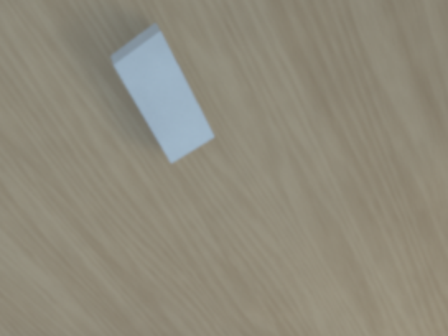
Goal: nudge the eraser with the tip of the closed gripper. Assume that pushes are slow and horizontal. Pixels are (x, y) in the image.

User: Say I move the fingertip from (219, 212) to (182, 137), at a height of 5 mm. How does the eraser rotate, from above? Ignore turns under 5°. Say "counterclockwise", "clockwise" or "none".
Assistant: none
